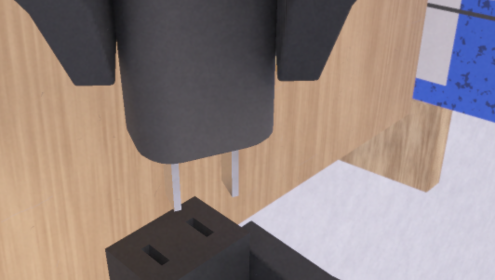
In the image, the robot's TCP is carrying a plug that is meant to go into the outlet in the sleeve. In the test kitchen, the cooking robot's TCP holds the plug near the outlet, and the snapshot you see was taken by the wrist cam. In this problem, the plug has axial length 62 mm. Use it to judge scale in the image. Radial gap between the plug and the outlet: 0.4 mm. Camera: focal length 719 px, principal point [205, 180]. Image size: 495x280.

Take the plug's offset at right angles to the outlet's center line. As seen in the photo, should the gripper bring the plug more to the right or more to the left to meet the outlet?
It should bring it more to the left.
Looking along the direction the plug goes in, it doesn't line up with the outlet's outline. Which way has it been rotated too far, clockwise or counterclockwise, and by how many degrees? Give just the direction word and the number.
clockwise 23
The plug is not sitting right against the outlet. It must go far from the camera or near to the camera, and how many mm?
Near to the camera, by 3.0 mm.
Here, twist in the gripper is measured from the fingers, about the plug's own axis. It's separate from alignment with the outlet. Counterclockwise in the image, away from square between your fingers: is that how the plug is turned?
Yes
